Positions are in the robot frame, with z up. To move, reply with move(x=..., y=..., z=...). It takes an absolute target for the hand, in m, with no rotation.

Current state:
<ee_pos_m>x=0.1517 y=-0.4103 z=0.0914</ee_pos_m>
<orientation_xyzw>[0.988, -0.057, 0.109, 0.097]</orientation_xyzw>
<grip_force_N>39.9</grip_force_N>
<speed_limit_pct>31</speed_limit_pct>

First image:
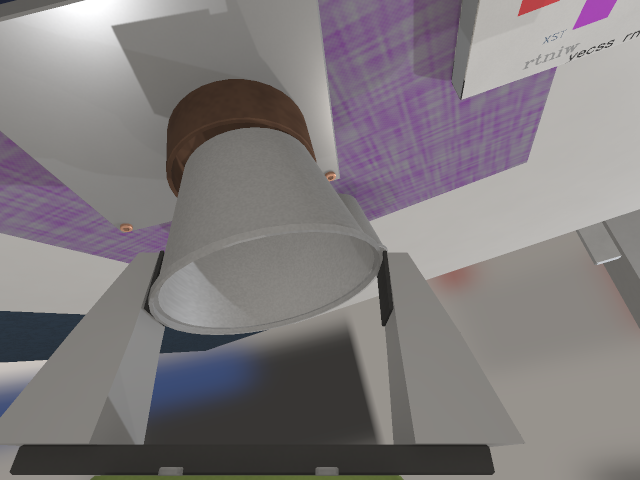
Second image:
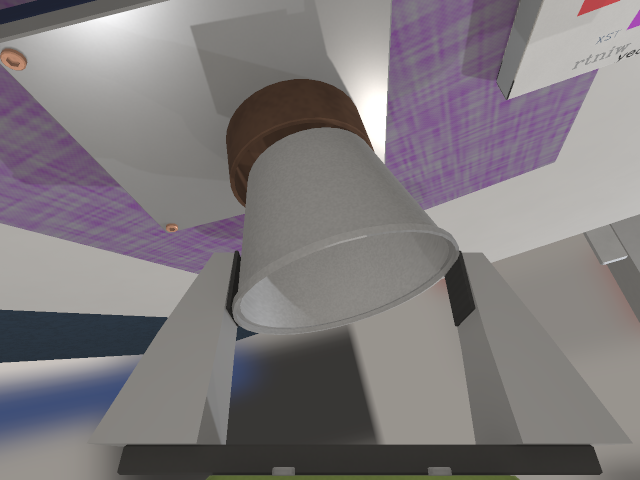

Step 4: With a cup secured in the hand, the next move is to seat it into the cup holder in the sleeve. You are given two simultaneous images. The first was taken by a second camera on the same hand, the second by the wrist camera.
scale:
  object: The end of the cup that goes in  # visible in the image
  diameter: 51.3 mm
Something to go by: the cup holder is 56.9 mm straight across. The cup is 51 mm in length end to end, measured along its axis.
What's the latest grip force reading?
39.9 N

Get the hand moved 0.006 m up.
move(x=0.1517, y=-0.4103, z=0.0974)
